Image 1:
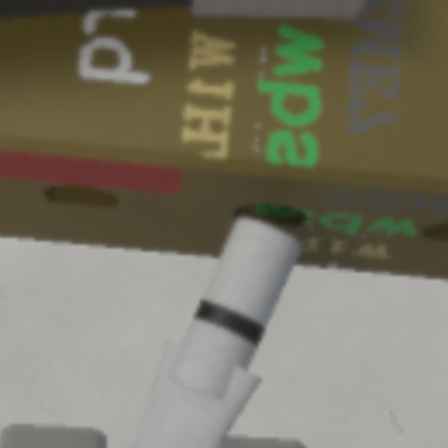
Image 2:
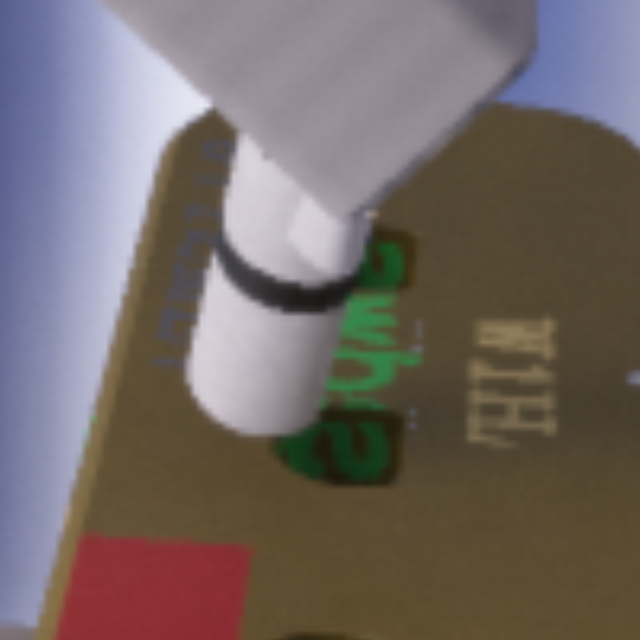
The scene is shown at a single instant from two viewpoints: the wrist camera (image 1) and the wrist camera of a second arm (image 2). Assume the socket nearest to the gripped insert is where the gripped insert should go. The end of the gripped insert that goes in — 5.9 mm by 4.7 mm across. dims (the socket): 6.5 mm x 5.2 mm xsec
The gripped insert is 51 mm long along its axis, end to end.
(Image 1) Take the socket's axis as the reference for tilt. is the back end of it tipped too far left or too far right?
left

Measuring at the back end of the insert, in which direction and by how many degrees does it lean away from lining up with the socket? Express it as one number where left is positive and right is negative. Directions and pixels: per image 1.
+19°

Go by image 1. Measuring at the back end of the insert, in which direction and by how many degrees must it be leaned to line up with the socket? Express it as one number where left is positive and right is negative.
-19°

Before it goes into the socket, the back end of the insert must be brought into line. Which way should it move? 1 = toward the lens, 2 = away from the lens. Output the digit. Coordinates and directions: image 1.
1

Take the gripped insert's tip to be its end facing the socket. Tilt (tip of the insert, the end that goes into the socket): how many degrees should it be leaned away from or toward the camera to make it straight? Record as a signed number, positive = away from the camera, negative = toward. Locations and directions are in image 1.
8°

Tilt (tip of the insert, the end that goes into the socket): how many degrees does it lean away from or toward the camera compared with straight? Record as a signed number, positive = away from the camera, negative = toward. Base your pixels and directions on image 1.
-8°

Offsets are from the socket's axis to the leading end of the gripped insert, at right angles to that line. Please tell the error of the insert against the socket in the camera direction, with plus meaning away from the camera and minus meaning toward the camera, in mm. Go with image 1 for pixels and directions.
-4 mm

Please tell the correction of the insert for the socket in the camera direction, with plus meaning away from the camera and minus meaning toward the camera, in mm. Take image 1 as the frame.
+4 mm
